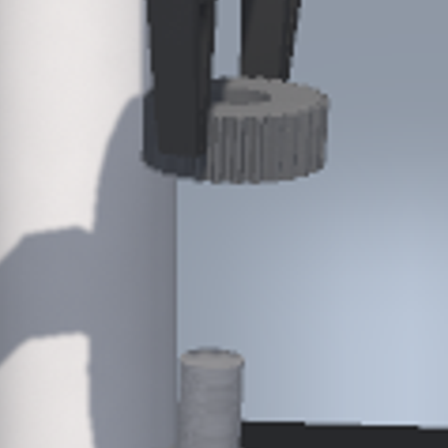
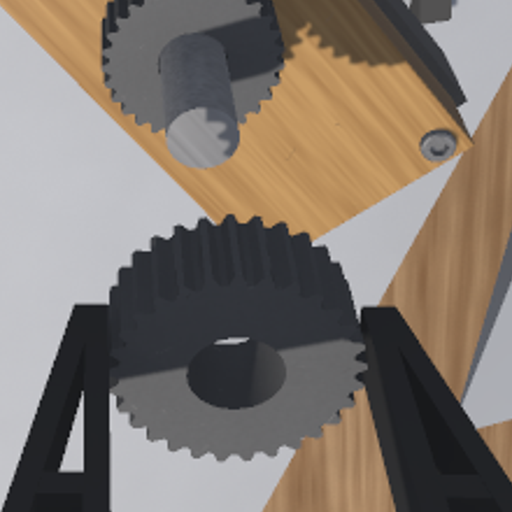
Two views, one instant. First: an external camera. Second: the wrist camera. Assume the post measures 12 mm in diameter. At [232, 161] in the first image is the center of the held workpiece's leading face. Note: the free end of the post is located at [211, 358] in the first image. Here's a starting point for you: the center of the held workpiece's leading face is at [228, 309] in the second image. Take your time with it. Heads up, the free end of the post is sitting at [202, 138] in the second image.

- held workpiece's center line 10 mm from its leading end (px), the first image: [235, 107]
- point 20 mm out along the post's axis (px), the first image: [216, 256]
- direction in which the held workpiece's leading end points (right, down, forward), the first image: [0.02, 0.93, 0.38]
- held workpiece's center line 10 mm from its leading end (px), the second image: [234, 363]
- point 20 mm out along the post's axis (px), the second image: [213, 215]
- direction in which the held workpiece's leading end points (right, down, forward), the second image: [0.03, -0.54, 0.84]
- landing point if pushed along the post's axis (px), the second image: [206, 148]
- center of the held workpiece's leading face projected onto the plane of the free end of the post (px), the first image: [222, 359]
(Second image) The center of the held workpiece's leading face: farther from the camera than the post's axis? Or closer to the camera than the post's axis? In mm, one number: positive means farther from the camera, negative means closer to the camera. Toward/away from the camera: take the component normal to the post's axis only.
2.0
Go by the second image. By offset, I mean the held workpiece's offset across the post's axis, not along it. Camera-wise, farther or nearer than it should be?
Farther
